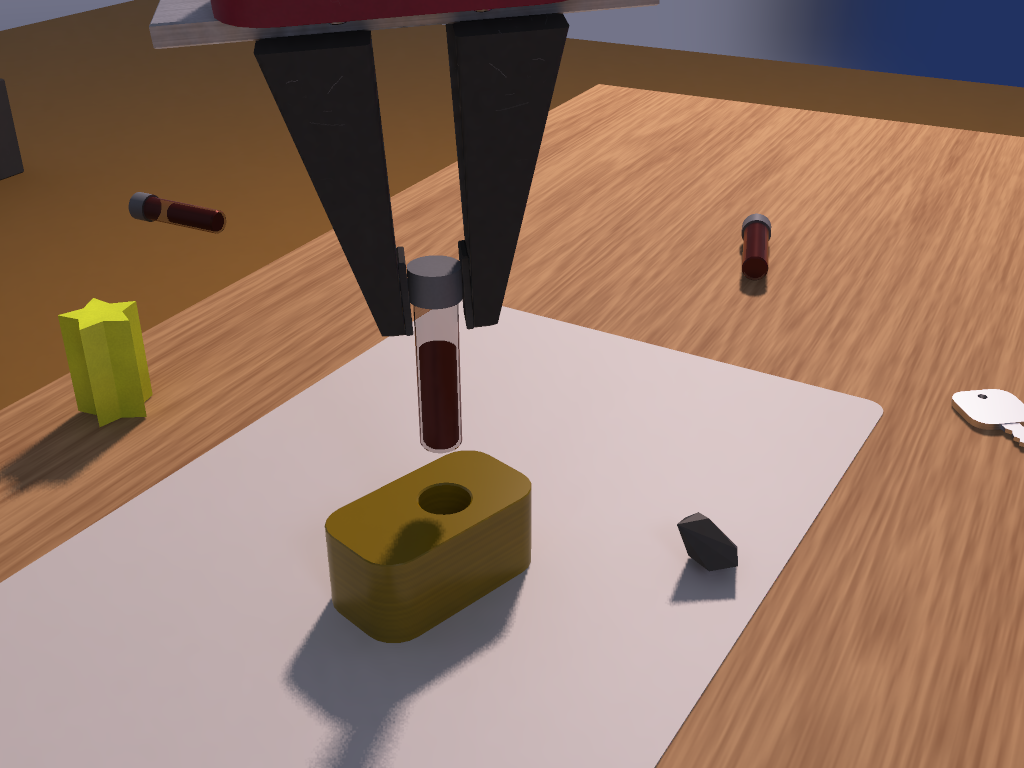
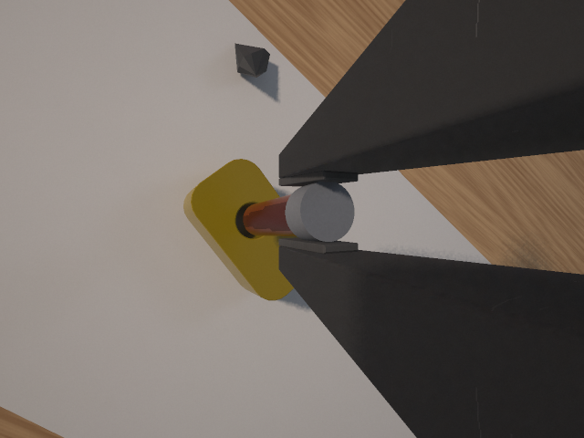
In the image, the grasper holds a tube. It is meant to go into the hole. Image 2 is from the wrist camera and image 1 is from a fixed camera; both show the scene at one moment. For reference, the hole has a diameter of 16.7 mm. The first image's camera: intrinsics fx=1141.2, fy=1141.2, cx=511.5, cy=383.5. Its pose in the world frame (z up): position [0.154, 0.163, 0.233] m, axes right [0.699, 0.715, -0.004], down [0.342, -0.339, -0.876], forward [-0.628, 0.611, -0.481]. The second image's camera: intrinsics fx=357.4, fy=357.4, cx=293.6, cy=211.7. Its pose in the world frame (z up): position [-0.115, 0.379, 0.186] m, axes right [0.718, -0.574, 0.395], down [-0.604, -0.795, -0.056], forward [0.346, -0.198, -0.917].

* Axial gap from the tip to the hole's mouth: 18.0 mm
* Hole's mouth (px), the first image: [444, 498]
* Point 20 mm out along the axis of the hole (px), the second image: [268, 218]
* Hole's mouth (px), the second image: [254, 220]
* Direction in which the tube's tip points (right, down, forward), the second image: [-0.39, 0.06, 0.92]
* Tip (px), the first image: [441, 443]
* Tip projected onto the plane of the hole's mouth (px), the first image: [443, 491]
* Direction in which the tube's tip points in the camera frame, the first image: [0.00, 0.88, 0.48]
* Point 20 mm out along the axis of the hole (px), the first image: [442, 444]
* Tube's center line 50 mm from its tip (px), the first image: [435, 295]
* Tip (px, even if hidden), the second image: [257, 219]

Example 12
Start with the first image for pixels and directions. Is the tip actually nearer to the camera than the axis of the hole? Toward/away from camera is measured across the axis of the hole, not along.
No
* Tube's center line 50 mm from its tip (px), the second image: [312, 212]
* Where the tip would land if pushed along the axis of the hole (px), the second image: [245, 221]
